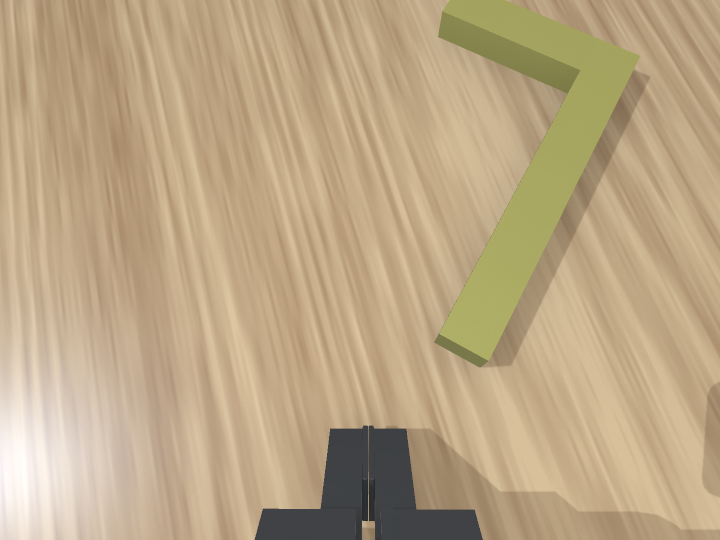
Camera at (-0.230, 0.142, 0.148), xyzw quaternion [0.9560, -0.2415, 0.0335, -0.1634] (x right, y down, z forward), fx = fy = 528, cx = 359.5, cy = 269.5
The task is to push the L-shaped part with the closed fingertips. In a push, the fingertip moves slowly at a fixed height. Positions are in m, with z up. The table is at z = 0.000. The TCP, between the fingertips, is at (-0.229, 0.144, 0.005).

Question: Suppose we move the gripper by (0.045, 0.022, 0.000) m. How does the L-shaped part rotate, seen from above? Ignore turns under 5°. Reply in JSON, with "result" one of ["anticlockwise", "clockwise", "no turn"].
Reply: {"result": "no turn"}
